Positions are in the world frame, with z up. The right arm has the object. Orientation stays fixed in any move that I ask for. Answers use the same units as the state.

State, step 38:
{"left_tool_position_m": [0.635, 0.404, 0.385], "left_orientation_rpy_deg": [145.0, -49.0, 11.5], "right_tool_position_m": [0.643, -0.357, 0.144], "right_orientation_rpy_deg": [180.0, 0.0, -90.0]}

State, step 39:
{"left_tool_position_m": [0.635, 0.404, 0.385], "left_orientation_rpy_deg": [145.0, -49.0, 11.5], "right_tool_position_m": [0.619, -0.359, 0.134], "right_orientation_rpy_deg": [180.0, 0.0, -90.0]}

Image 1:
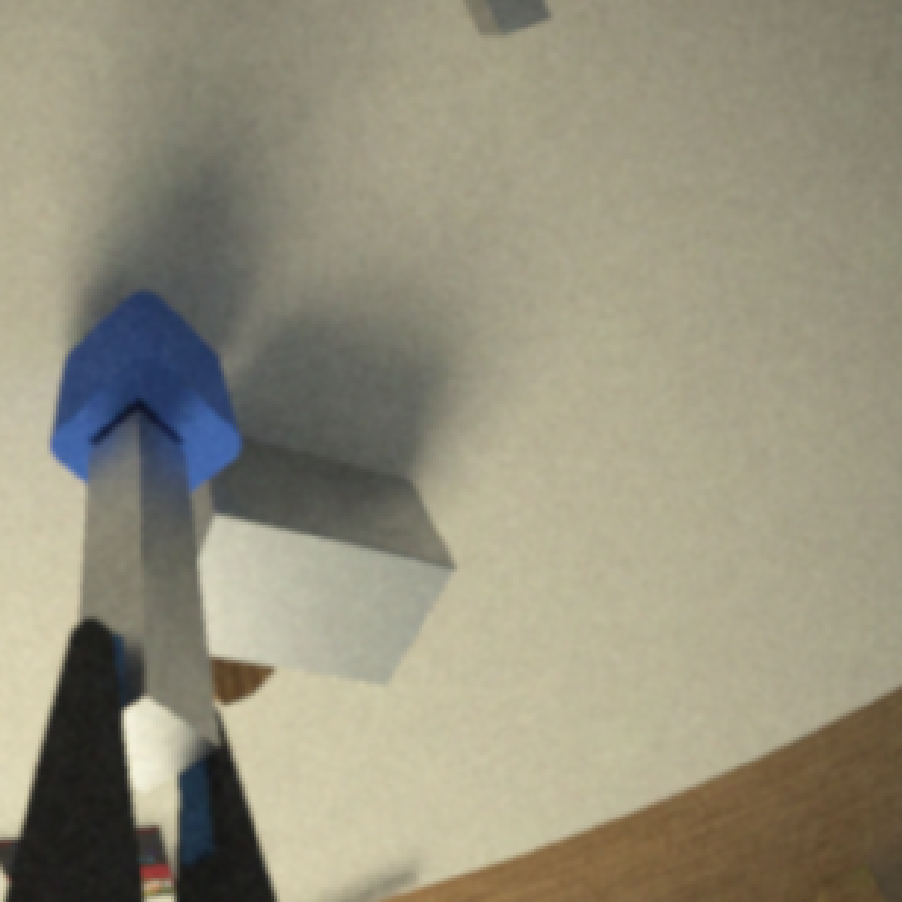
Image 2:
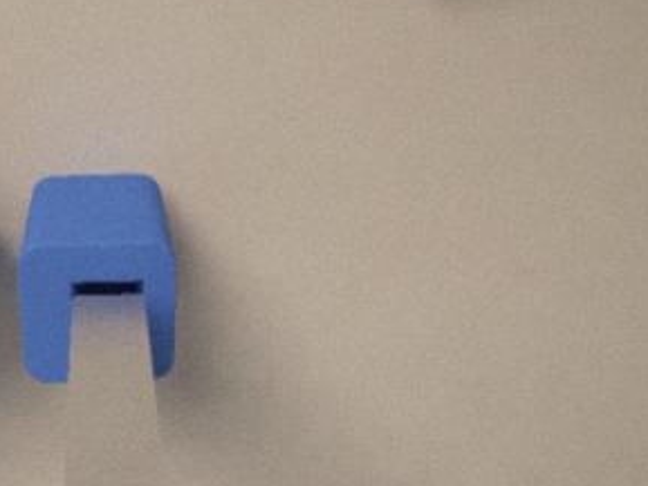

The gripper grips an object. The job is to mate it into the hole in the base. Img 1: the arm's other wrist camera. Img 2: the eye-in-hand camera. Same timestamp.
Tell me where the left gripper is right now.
[0.635, 0.404, 0.385]
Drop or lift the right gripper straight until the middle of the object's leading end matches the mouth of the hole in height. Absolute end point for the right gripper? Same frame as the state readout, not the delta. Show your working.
Now at [0.619, -0.359, 0.134]
Move by [0.000, 0.000, -0.006]
x: 0.619 + 0.000 = 0.619
y: -0.359 + 0.000 = -0.359
z: 0.134 - 0.006 = 0.128
So: [0.619, -0.359, 0.128]
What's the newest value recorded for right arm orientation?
[180.0, 0.0, -90.0]
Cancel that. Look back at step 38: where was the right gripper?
[0.643, -0.357, 0.144]
